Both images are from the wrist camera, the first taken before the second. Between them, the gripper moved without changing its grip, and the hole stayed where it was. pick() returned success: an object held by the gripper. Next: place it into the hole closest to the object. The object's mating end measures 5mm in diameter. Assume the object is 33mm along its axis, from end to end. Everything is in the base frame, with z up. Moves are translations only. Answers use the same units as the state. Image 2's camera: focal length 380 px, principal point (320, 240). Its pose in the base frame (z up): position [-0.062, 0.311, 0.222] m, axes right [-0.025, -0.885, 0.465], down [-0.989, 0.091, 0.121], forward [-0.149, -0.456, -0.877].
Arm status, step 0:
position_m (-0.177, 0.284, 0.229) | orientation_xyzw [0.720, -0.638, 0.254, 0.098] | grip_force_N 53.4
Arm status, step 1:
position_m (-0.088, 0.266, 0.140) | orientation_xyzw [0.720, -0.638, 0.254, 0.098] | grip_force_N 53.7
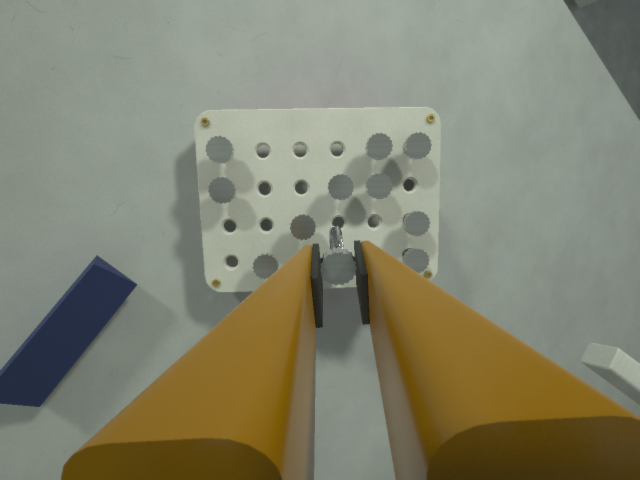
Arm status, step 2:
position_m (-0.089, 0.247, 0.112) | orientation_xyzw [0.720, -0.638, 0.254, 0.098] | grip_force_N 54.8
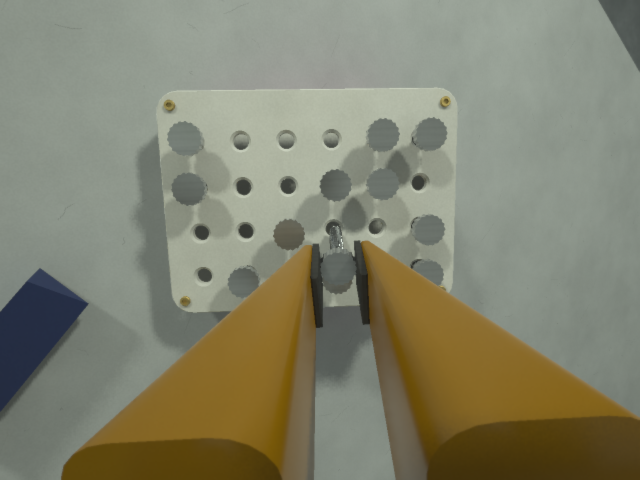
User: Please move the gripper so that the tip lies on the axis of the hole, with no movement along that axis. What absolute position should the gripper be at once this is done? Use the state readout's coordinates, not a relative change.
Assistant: (-0.088, 0.247, 0.112)
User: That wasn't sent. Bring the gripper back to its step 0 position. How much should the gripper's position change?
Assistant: (-0.088, 0.037, 0.117)
